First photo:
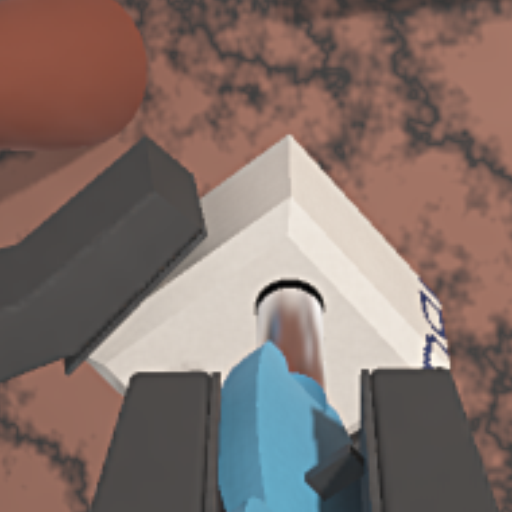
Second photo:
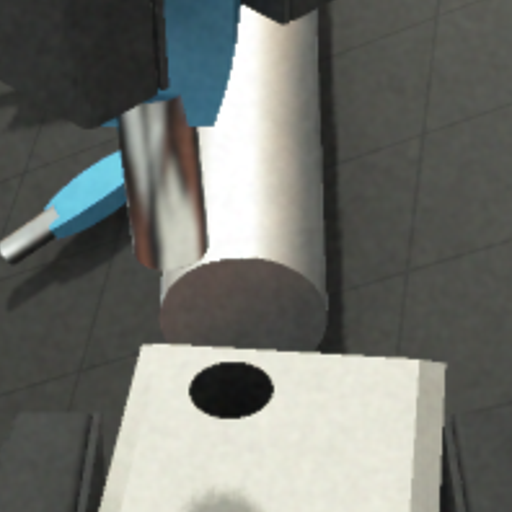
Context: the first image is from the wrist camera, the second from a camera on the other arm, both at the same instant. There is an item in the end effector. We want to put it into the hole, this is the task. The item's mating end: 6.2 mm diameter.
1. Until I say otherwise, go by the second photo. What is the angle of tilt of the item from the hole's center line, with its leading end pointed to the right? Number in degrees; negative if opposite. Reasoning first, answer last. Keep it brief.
Leading end at [171, 249]
10 mm back along its center line: [159, 144]
If it were straight, that would be at [164, 147]
The difference has a component of 5.2 px to the left
At about 12.92 px/mm, that's 5.2 / 12.92 = 0.4 mm
Its tail end leans asin(0.4 / 10) = 2° that way, so its leading end points to the right
So: 2

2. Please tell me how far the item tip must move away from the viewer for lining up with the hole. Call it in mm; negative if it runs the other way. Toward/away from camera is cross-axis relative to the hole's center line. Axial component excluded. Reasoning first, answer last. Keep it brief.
The second photo: leading end at [171, 249], hole at [231, 389]
The first photo: leading end at [289, 316], hole at [289, 308]
Let g be the gap along the axis, d the offset away from the second photo's camera, and s the offset to the right in the second photo
s ≈ -4.2 mm
In the second photo it looks 11.6 mm out along the axis: 0.74 g + 0.68 d + 0.01 s = 11.6
In the first photo it looks 0.7 mm out along the axis: 0.53 g - 0.63 d + 0.56 s = 0.7
Solving: g = 11.4 mm, d = 4.7 mm
So: -4.7

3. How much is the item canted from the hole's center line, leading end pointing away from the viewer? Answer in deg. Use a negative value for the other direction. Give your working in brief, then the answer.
Leading end at [171, 249]
10 mm back along its center line: [159, 144]
If it were straight, that would be at [164, 147]
The difference has a component of 3.3 px away from the viewer
At about 7.28 px/mm, that's 3.3 / 7.28 = 0.5 mm
Its tail end leans asin(0.5 / 10) = 3° that way, so its leading end points toward the viewer
So: -3

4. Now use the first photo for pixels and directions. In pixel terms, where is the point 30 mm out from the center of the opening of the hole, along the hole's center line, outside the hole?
[292, 494]

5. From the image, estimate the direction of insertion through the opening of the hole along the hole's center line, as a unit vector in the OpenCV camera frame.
[0.00, -0.49, 0.87]

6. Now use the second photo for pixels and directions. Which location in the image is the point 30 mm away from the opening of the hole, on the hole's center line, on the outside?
[217, 83]

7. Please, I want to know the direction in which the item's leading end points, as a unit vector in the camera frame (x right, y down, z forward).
[0.06, 0.81, 0.59]

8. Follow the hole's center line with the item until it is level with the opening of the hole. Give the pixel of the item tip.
[179, 354]

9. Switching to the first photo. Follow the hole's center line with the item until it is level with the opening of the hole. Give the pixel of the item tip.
[288, 254]
